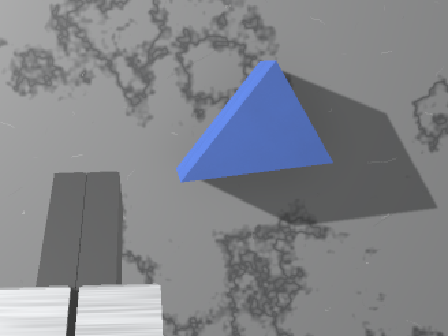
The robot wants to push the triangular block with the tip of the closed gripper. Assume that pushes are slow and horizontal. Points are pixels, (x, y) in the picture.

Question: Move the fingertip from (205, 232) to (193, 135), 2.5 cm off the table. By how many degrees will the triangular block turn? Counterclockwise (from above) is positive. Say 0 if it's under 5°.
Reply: -33
